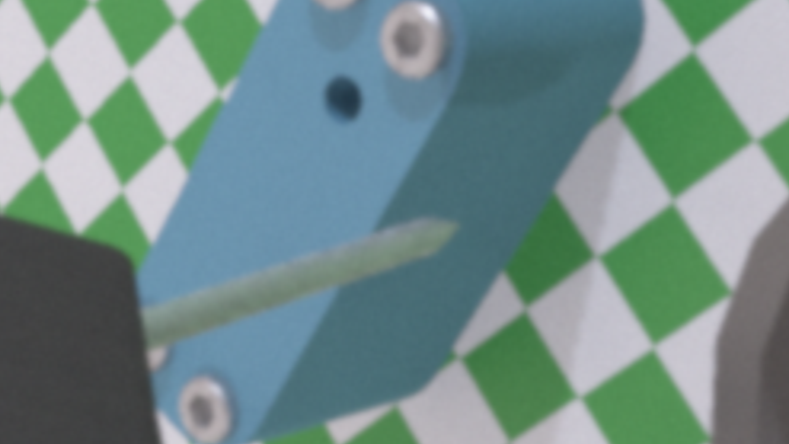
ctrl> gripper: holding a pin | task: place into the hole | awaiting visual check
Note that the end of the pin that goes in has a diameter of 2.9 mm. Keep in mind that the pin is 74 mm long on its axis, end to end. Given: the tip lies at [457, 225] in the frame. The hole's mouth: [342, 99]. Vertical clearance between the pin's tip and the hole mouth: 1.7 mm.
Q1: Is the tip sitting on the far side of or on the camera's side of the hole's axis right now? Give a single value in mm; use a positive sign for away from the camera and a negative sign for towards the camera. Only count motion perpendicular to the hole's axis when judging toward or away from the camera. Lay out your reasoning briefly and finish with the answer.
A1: Tip at [457, 225], hole at [342, 99]
Gap along the axis ≈ 1.7 mm
Pushed straight in, it lands at [469, 222]
Its miss has a component of 103.3 px towards the camera
Scale that way ≈ 9.36 px/mm
Offset = 103.3 / 9.36 = 11.0 mm
=> -11.0
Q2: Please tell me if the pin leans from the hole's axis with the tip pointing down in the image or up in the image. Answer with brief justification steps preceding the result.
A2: Tip at [457, 225]
30 mm back along its center line: [231, 301]
If it were straight, that would be at [211, 278]
The difference has a component of 26.2 px down in the image
At about 13.65 px/mm, that's 26.2 / 13.65 = 1.9 mm
Its tail end leans asin(1.9 / 30) = 4° that way, so its tip points up in the image
=> Up
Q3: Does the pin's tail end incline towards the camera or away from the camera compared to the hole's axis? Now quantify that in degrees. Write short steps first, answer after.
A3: If it were straight, the pin would be seen about 37° from end-on
It's seen about 35° from end-on
Its tail end leans 37 - 35 = 2° towards the camera, so its tip points away from the camera
=> Towards, 2°
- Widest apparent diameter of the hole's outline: 49 px
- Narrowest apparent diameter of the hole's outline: 38 px
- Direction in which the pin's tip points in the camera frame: [0.71, -0.18, 0.68]
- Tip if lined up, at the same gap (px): [329, 101]
